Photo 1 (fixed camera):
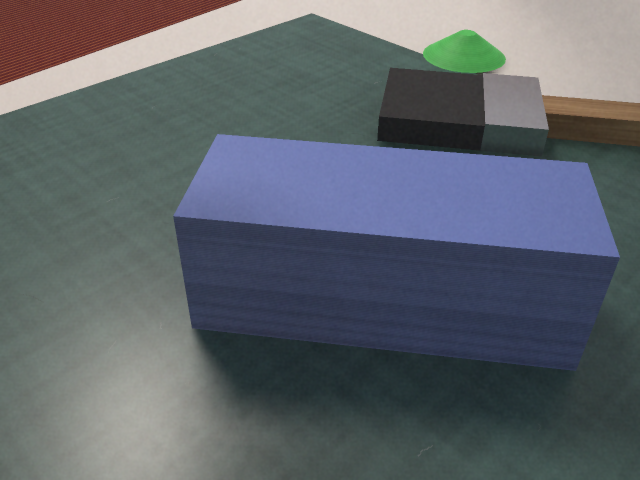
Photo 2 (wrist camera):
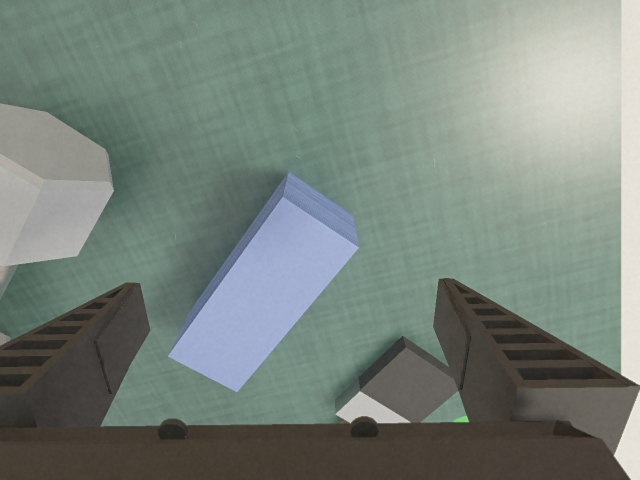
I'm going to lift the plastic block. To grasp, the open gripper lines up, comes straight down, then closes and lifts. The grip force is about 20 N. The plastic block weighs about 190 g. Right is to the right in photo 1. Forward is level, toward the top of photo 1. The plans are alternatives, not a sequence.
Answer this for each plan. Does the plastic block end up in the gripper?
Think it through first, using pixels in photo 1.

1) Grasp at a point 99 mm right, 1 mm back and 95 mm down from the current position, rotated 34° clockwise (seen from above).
Open fingertips: (569, 368) and (515, 170)
Their height above the table: 23 mm
Way in: clear.
The fingers overlap it by 20 mm from their tips.
Width at the pads: 44 mm
Once gripped, the pads press on it head-on.
Weight: about 190 g
Center of mass: (387, 246), 44 mm horizontally from the middle of where it's gripped
The pads can hold that.
Answer: Yes

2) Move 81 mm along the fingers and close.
Open fingertips: (151, 138) and (264, 306)
Their height above the table: 37 mm
Way in: clear.
The fingers overlap it by 6 mm from their tips.
They meet a corner or a slope.
That's too steep for friction to hold.
Answer: No

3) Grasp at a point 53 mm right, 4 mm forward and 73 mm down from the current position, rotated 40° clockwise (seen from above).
Open fingertips: (366, 282) and (403, 105)
Their height above the table: 45 mm
Way in: clear.
Between the pads: nothing. They close 3 mm short of it.
Answer: No
